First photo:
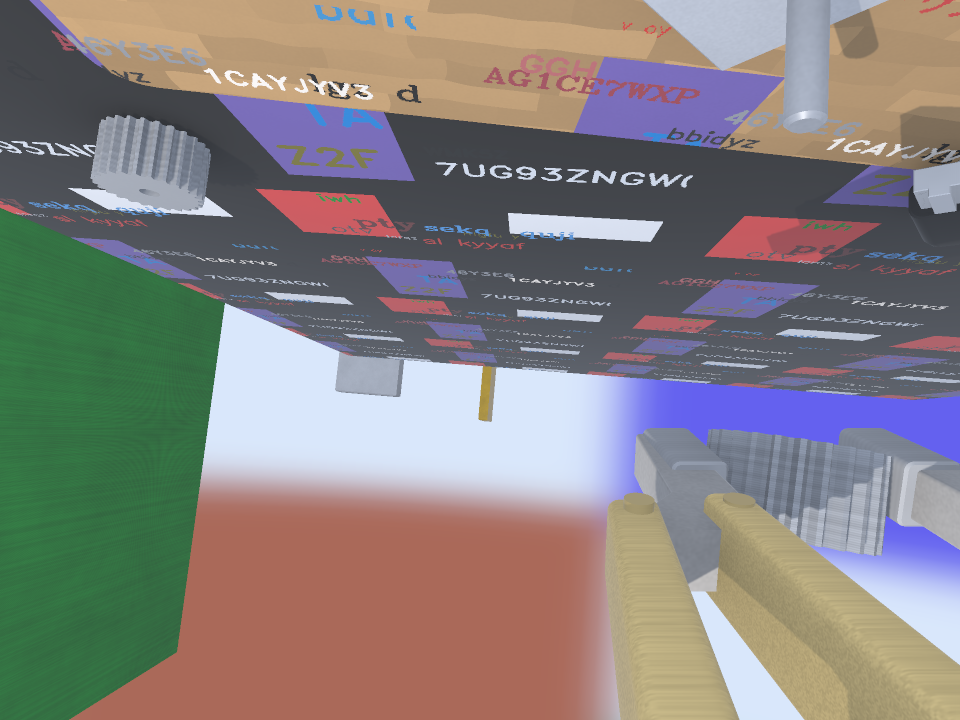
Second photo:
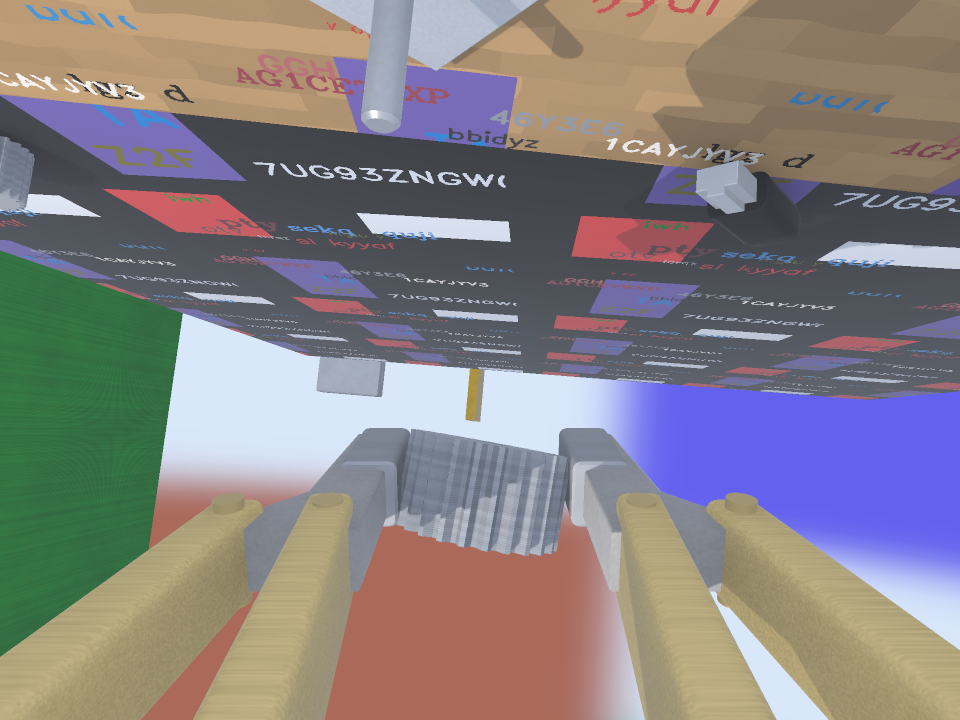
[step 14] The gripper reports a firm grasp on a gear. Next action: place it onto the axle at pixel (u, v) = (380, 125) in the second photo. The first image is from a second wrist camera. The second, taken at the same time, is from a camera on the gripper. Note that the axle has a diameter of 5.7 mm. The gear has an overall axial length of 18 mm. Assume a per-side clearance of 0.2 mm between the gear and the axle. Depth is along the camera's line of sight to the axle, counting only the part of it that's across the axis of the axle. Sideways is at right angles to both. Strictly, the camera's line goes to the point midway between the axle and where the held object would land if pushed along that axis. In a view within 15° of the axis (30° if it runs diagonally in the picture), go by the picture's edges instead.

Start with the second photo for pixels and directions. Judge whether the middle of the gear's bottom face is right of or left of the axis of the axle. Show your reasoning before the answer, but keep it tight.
Leading end at x=491, y=443, axle at x=380, y=125
Gap along the axis ≈ 45.1 mm
Pushed straight on, it lands at x=509, y=229
Its miss has a component of 133.6 px right
Scale that way ≈ 5.62 px/mm
Offset = 133.6 / 5.62 = 23.8 mm
Answer: Right

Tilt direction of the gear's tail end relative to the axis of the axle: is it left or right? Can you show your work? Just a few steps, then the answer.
Leading end at x=491, y=443
10 mm back along its center line: x=482, y=492
If it were straight, that would be at x=486, y=493
The difference has a component of 4.6 px left
At about 4.94 px/mm, that's 4.6 / 4.94 = 0.9 mm
Its tail end leans asin(0.9 / 10) = 5° that way, so its leading end points right
Answer: Left

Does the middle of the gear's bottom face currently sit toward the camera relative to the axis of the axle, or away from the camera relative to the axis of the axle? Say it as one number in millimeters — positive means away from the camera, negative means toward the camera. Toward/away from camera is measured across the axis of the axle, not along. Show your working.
The second photo: leading end at x=491, y=443, axle at x=380, y=125
The first photo: leading end at x=794, y=443, axle at x=804, y=125
Let g be the gap along the axis, d the offset away from the second photo's camera, and s the offset to the right in the second photo
s ≈ 23.8 mm
In the second photo it looks 55.6 mm out along the axis: 0.89 g + 0.45 d - 0.06 s = 55.6
In the first photo it looks -0.2 mm across the axis (right is positive): -0.54 d + 0.84 s = -0.2
Solving: g = 45.2 mm, d = 37.4 mm
Answer: 37.4

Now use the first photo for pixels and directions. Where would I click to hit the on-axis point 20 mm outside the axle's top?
x=800, y=259

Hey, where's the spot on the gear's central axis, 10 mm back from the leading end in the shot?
x=788, y=492

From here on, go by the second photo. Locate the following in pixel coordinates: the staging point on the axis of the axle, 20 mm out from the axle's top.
x=365, y=259

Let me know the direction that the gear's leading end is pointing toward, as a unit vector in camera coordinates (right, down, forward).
[0.18, -0.98, 0.11]

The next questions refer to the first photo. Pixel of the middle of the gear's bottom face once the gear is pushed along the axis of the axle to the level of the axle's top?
x=800, y=229
